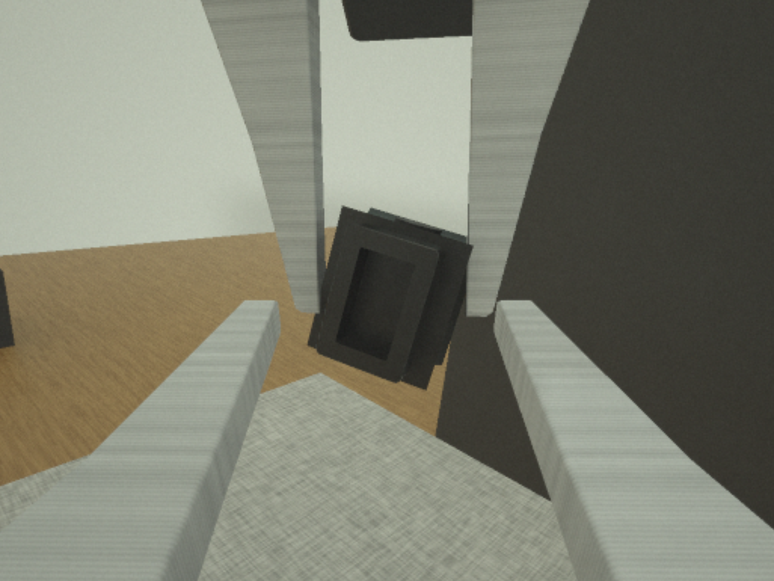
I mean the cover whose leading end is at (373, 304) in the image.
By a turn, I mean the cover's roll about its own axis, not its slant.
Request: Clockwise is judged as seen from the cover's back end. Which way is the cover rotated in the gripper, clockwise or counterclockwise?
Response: counterclockwise
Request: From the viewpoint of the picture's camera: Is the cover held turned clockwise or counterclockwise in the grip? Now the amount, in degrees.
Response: clockwise, 16.6°
